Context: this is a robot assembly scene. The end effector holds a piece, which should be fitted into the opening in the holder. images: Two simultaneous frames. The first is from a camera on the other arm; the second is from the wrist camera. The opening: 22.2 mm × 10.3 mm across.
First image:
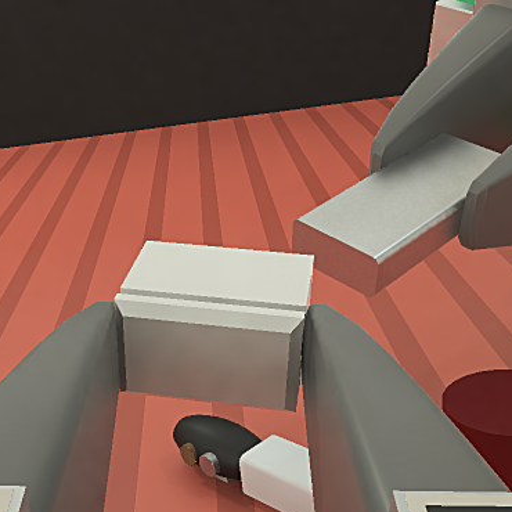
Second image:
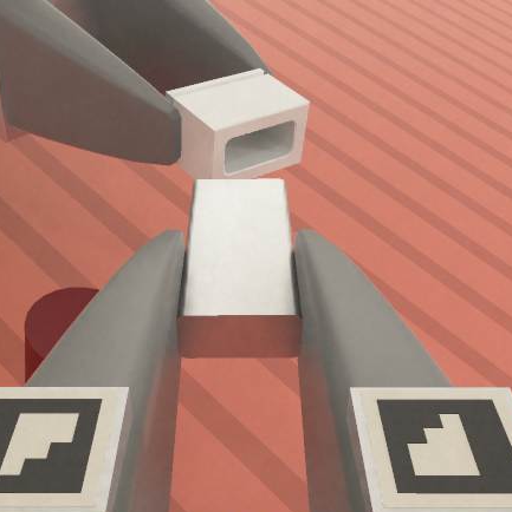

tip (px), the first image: [332, 258]
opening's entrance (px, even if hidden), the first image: [228, 291]
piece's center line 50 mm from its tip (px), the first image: [471, 167]
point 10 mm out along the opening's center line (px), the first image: [236, 267]
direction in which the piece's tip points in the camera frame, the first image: [-0.71, 0.48, -0.52]
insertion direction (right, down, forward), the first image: [-0.17, 0.54, -0.83]
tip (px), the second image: [239, 197]
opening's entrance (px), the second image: [260, 147]
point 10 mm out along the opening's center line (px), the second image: [284, 166]
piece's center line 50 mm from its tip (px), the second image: [239, 331]
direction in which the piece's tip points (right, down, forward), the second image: [0.00, -0.58, 0.81]
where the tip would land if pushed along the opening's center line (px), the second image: [201, 164]
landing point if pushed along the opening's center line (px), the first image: [328, 298]
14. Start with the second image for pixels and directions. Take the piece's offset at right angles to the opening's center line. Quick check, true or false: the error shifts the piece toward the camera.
True
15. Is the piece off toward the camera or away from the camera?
toward the camera
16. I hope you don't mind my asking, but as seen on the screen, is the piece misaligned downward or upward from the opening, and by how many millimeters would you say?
Downward, 12.6 mm
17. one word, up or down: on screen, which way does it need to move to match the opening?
up
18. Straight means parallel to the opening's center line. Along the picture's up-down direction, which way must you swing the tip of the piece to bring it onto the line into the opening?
Downward
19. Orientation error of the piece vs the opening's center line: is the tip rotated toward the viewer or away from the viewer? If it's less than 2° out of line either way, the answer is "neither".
away
